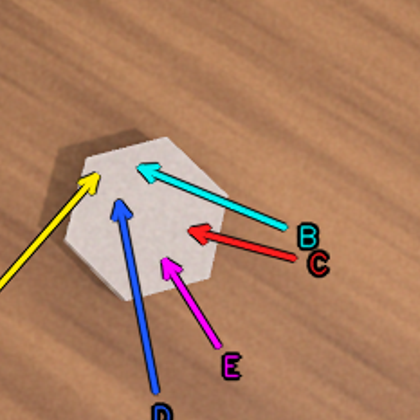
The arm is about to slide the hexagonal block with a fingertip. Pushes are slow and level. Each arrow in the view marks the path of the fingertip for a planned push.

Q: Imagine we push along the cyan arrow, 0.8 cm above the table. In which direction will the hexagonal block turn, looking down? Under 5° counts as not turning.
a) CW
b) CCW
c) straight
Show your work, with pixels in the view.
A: The push goes from [284, 227] to [141, 168].
In the view, it goes mostly left.
The center of mass is at [143, 219].
The push's line passes above the center of mass.
Pushing left, above the center of mass, turns it counterclockwise.
Answer: b
